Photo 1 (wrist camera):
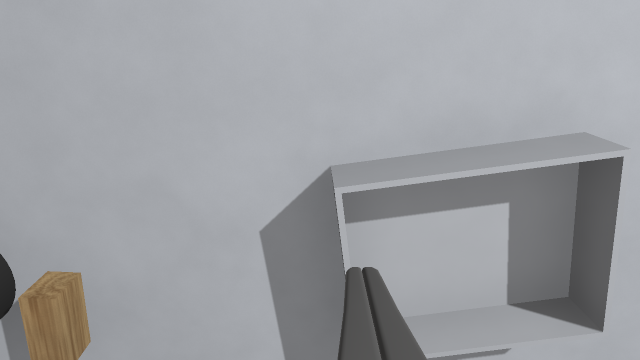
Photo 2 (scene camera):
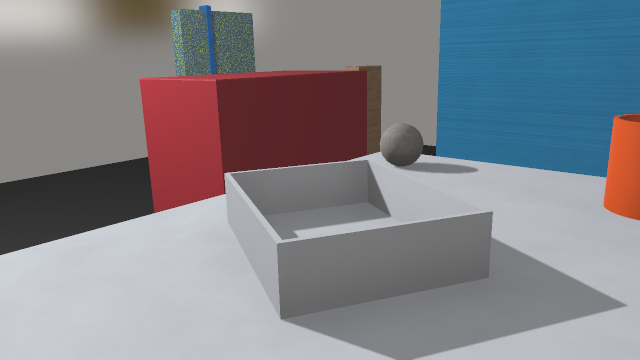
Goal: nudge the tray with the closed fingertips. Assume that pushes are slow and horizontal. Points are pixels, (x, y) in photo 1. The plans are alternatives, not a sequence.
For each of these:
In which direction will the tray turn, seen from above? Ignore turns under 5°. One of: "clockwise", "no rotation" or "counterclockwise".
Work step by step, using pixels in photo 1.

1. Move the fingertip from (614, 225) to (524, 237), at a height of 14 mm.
Center of mass: (465, 245)
Looking along the push, its line passes 1 mm right of the center of mass.
That leaves almost no lever to turn it.
Answer: no rotation

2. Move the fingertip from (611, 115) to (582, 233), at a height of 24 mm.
Center of mass: (465, 245)
Looking along the push, its line passes 75 mm left of the center of mass.
Pushing on the left turns it clockwise.
Answer: clockwise
